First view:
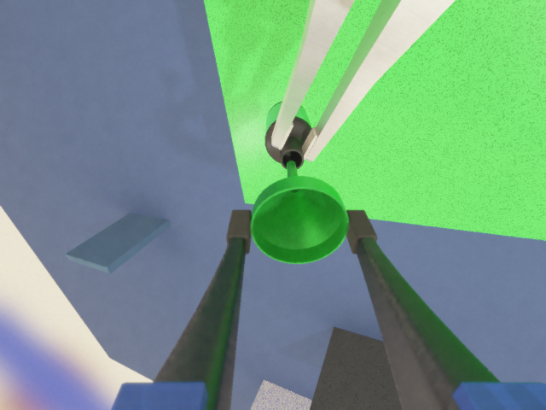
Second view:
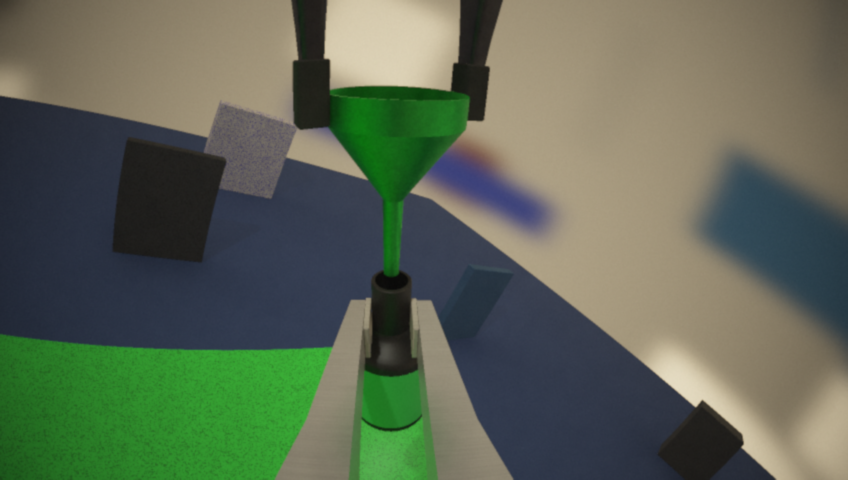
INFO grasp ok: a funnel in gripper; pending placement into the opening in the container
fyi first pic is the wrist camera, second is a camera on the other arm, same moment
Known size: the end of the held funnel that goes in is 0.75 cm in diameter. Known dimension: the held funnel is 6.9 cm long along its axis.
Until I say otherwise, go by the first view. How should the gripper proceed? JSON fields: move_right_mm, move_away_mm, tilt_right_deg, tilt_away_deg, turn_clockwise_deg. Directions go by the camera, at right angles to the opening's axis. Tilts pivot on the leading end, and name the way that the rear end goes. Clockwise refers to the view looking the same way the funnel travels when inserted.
{"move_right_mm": 1.2, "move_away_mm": -2.3, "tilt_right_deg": 0, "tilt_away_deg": 0, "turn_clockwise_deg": 0}
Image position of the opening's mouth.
x=292, y=160
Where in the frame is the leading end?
x=291, y=164
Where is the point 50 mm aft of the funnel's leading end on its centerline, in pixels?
x=296, y=206
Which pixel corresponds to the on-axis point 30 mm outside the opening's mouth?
x=295, y=181
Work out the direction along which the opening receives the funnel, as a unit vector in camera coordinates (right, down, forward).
[0.00, -0.56, 0.83]
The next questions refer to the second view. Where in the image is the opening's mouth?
x=391, y=279
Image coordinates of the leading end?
x=391, y=272
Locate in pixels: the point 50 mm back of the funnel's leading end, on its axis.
x=395, y=147
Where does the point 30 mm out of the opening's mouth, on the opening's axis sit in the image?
x=393, y=210
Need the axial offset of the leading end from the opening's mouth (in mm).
1.9 mm
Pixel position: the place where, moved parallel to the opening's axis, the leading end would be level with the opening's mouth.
x=391, y=276
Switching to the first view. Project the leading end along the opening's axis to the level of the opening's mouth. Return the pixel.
x=290, y=163
